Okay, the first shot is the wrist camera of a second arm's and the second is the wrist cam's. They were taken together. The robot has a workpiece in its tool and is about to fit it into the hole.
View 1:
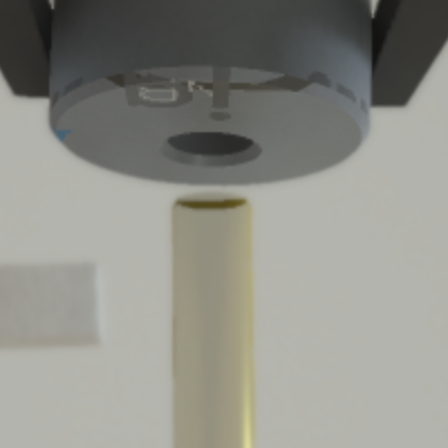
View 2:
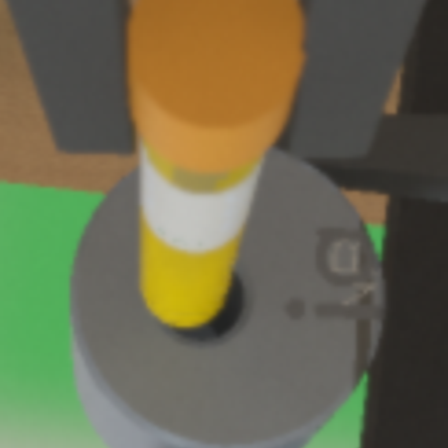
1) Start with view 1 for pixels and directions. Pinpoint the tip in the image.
[211, 201]

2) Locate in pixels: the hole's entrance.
[210, 150]

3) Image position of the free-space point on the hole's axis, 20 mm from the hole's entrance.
[206, 303]

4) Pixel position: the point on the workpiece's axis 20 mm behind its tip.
[213, 352]

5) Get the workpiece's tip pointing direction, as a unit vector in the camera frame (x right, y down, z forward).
[-0.01, -1.00, 0.05]

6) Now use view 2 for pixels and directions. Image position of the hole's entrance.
[201, 295]

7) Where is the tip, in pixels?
[184, 285]

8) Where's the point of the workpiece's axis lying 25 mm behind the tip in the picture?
[191, 234]

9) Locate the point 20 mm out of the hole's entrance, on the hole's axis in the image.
[214, 252]

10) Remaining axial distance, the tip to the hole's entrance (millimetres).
6 mm

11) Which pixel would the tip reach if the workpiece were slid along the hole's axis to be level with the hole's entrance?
[181, 296]

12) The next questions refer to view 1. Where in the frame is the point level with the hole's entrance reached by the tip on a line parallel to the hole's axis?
[212, 156]

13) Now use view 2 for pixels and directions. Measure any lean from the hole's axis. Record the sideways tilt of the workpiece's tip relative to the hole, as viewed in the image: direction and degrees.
Right, 1.7°

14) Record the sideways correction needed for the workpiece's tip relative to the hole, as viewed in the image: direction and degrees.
Left, 1.7°

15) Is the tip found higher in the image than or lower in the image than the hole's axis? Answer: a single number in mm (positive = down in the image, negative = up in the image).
0

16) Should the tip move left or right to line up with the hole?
right
